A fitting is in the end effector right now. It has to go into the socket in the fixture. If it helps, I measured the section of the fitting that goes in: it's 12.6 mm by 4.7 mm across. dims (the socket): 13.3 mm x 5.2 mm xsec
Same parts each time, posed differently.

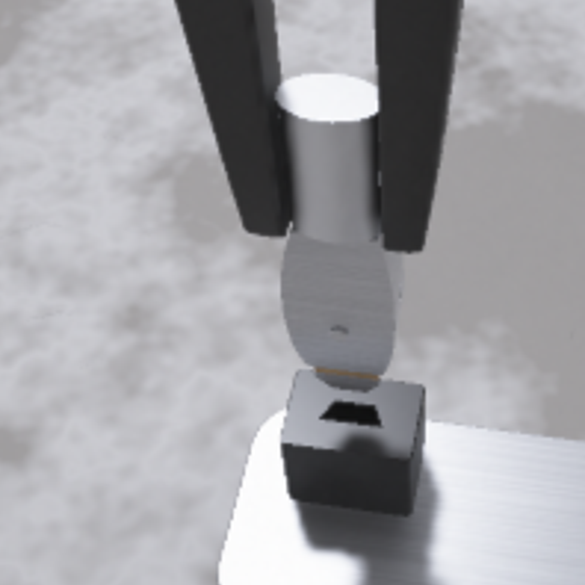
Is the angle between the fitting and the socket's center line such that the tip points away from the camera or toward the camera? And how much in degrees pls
0.0 degrees
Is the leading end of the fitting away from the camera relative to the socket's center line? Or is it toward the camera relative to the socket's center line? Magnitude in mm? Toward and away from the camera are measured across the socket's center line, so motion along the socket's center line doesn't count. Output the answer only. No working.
0.0 mm
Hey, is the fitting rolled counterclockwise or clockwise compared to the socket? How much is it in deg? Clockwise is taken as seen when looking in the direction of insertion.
0.0 degrees
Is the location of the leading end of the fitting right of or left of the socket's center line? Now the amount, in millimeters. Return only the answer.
0.0 mm
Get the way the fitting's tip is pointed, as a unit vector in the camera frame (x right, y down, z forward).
[0.02, 0.58, 0.81]

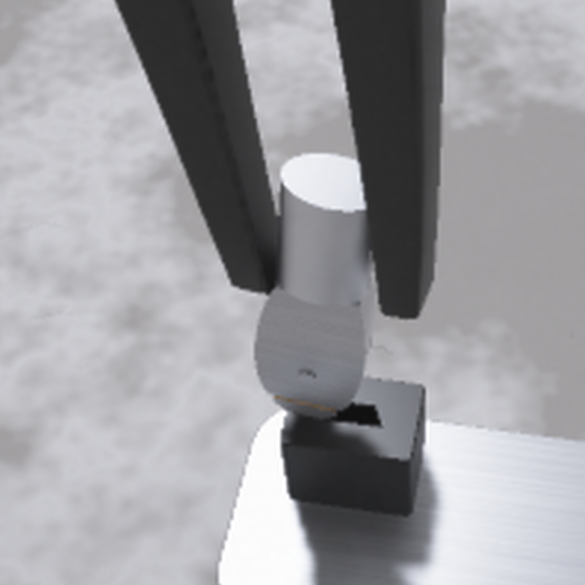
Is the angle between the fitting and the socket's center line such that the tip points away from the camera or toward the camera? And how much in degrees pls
6.8 degrees away
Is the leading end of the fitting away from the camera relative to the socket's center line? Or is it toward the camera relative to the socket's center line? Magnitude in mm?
1.4 mm away
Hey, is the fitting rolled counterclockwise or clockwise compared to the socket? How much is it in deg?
1.0 degrees clockwise
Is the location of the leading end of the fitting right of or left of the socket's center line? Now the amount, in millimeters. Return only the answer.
9.3 mm left
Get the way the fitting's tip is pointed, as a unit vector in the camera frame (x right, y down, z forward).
[-0.11, 0.49, 0.86]

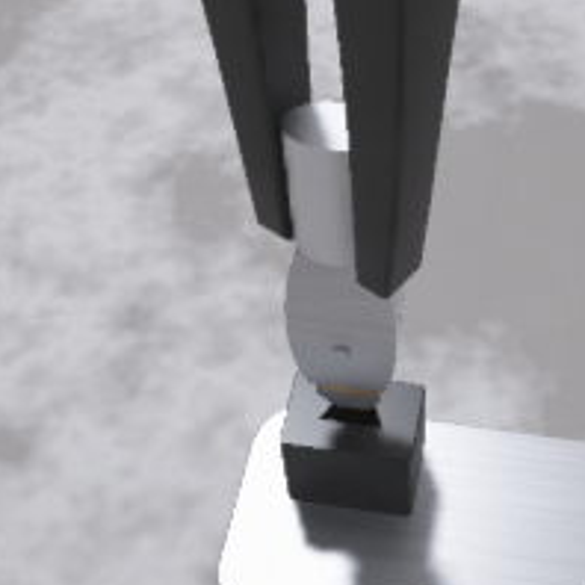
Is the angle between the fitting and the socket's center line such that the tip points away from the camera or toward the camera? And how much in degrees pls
0.1 degrees toward
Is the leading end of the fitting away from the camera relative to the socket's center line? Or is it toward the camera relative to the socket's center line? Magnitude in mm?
0.0 mm
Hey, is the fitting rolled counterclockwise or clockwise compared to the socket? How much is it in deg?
0.0 degrees
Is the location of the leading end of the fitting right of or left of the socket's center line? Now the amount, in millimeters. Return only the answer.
0.0 mm
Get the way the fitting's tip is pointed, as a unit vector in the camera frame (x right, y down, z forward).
[0.02, 0.59, 0.81]

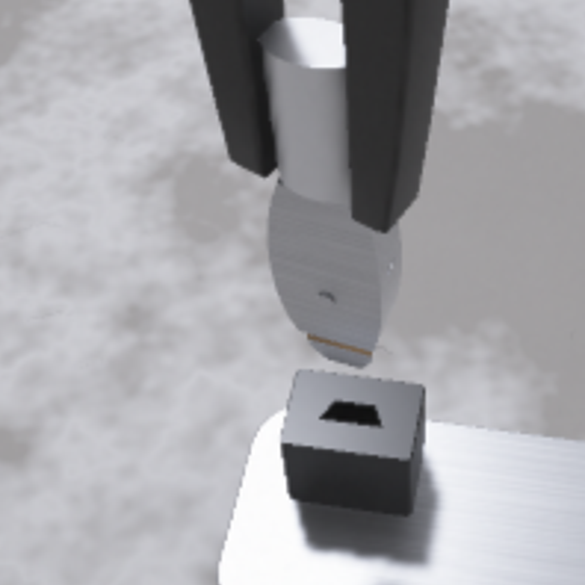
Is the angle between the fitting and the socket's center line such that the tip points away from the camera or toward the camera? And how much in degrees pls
0.8 degrees toward
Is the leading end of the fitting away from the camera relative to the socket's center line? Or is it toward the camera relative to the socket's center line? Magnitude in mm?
1.5 mm toward
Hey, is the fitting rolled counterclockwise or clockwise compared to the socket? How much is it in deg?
10.8 degrees clockwise
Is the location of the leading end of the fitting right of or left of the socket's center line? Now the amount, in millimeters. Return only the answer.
0.4 mm left
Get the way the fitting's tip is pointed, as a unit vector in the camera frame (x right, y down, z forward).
[0.04, 0.59, 0.80]

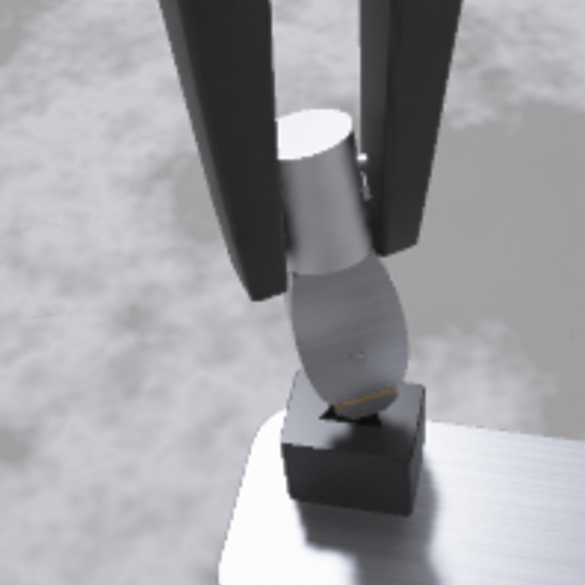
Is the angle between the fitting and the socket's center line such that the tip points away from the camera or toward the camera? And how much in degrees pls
1.7 degrees toward
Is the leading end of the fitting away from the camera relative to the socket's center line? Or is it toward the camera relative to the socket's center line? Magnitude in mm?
0.8 mm toward
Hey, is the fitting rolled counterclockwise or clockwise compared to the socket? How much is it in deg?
24.6 degrees counterclockwise
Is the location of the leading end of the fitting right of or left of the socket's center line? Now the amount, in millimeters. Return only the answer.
3.1 mm right
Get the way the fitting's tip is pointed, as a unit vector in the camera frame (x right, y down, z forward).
[0.13, 0.60, 0.79]

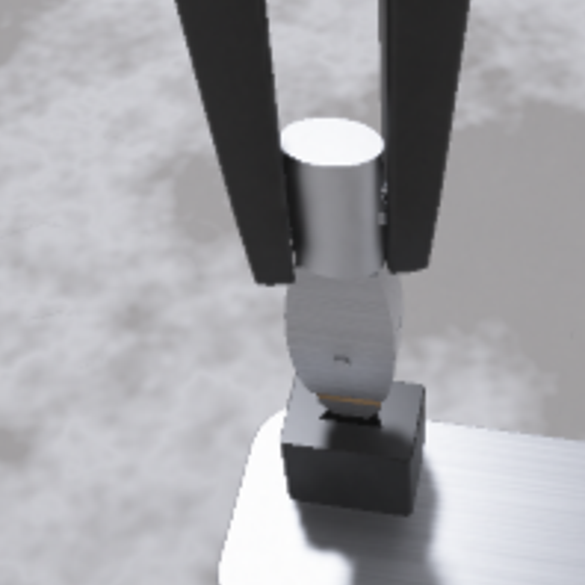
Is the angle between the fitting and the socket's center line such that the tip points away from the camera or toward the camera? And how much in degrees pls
0.0 degrees
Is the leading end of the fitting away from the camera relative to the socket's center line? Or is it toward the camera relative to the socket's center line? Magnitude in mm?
0.0 mm
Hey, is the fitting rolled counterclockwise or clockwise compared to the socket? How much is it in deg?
0.0 degrees
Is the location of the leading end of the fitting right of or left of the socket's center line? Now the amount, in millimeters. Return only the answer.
0.0 mm
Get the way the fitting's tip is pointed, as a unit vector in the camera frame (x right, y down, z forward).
[0.02, 0.58, 0.81]

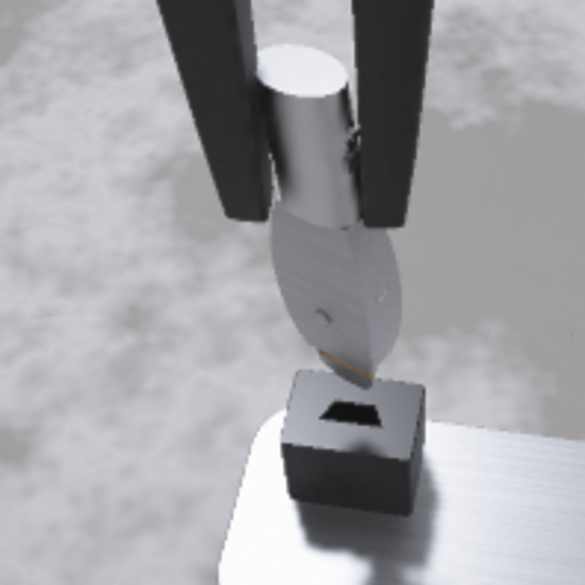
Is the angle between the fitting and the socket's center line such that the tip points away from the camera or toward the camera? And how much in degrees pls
2.9 degrees toward
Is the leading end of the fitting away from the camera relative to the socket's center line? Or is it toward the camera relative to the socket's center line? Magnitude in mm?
1.0 mm toward
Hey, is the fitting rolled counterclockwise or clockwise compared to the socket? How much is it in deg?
25.3 degrees clockwise
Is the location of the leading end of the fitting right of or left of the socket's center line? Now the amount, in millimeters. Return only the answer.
1.1 mm right
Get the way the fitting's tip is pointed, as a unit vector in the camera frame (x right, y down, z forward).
[0.10, 0.62, 0.78]
